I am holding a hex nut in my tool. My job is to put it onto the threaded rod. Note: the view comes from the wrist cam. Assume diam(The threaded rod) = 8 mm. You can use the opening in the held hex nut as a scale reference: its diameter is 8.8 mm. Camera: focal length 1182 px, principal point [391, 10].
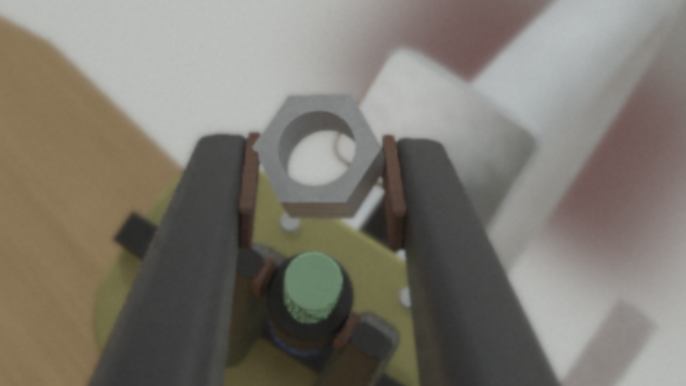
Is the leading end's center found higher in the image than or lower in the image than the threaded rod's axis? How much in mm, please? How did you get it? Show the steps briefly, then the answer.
Leading end at [325, 166], threaded rod at [313, 281]
Gap along the axis ≈ 23.1 mm
Pushed straight on, it lands at [320, 198]
Its miss has a component of 82.5 px toward the top of the picture
Scale that way ≈ 7.49 px/mm
Offset = 82.5 / 7.49 = 11.0 mm
Answer: Higher, 11.0 mm

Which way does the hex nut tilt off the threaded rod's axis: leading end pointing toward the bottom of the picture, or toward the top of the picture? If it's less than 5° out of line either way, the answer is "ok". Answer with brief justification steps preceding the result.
Leading end at [325, 166]
10 mm back along its center line: [311, 137]
If it were straight, that would be at [328, 148]
The difference has a component of 11.6 px toward the top of the picture
At about 8.93 px/mm, that's 11.6 / 8.93 = 1.3 mm
Its rear end leans asin(1.3 / 10) = 7° that way, so its leading end points toward the bottom of the picture
Answer: Down

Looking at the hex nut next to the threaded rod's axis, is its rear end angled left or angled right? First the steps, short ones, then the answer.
Leading end at [325, 166]
10 mm back along its center line: [311, 137]
If it were straight, that would be at [328, 148]
The difference has a component of 16.6 px left
At about 9.08 px/mm, that's 16.6 / 9.08 = 1.8 mm
Its rear end leans asin(1.8 / 10) = 10° that way, so its leading end points right
Answer: Left

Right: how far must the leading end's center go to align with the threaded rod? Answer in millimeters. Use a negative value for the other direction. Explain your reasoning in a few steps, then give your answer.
Leading end at [325, 166], threaded rod at [313, 281]
Gap along the axis ≈ 23.1 mm
Pushed straight on, it lands at [320, 198]
Its miss has a component of 5.7 px right
Scale that way ≈ 7.42 px/mm
Offset = 5.7 / 7.42 = 0.8 mm
Answer: -0.8

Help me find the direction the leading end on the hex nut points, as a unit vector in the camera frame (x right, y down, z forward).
[0.10, 0.44, 0.89]

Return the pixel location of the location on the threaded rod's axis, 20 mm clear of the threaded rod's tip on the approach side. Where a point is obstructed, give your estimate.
[316, 264]
